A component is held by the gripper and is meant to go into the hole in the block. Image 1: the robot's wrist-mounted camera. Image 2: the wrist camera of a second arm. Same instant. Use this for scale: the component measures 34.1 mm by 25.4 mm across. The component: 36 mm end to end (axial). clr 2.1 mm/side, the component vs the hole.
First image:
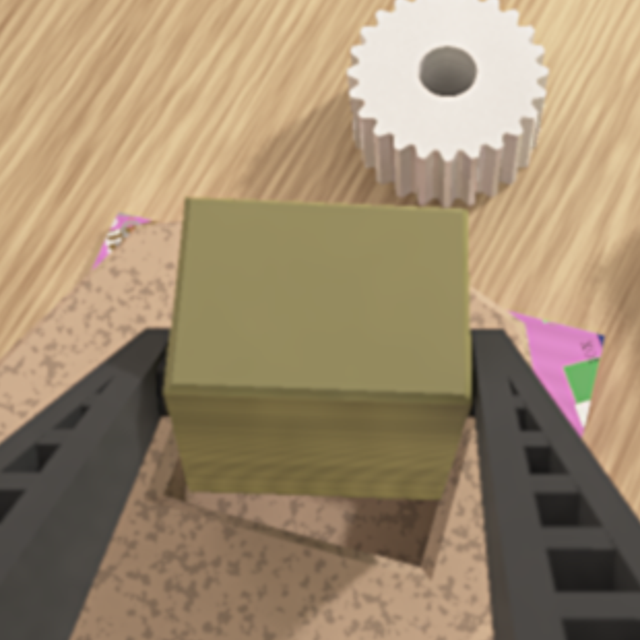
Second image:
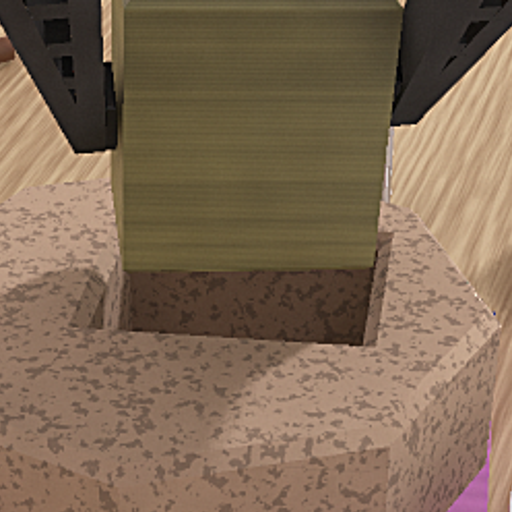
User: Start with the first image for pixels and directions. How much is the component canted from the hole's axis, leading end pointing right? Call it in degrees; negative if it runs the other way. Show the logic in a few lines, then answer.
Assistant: Leading end at (319, 411)
30 mm back along its center line: (322, 317)
If it were straight, that would be at (308, 314)
The difference has a component of 13.4 px right
At about 8.38 px/mm, that's 13.4 / 8.38 = 1.6 mm
Its tail end leans asin(1.6 / 30) = 3° that way, so its leading end points left
Answer: -3
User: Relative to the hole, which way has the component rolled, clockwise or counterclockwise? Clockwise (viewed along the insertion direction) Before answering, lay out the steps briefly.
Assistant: Across its leading end, its midline runs from (203, 407) to (433, 415)
Matched to the hole, that would run from (210, 379) to (430, 443)
So it's rolled about 15° counterclockwise
Answer: Counterclockwise
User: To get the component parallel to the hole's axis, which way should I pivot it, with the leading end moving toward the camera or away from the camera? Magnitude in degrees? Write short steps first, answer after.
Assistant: Leading end at (319, 411)
30 mm back along its center line: (322, 317)
If it were straight, that would be at (308, 314)
The difference has a component of 5.1 px toward the camera
At about 7.44 px/mm, that's 5.1 / 7.44 = 0.7 mm
Its tail end leans asin(0.7 / 30) = 1° that way, so its leading end points away from the camera
Answer: 1° toward
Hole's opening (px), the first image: (321, 432)
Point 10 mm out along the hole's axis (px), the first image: (318, 405)
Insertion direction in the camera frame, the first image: [-0.02, 0.47, 0.88]
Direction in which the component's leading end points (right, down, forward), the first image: [-0.07, 0.46, 0.89]
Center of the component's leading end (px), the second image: (237, 229)
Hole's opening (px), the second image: (237, 277)
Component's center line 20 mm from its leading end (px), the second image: (245, 91)
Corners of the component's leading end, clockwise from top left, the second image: (117, 193), (336, 190), (365, 269), (128, 273)
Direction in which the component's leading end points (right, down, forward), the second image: [-0.04, 0.77, 0.64]
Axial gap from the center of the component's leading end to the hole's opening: 7.3 mm
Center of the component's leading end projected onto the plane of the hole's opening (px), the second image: (237, 276)
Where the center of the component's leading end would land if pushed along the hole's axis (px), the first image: (321, 430)
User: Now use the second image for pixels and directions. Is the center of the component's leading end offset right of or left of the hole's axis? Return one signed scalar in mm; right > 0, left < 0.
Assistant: 0.0
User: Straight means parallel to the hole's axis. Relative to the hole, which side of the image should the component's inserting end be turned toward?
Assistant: Right
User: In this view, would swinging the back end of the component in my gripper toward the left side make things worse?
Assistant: No
